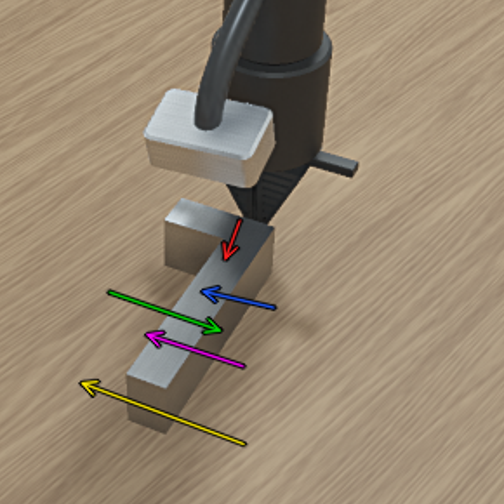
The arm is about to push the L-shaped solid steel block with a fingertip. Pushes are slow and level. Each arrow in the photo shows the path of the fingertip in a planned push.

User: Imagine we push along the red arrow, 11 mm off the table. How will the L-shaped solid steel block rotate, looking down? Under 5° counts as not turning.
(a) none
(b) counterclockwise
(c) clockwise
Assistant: a
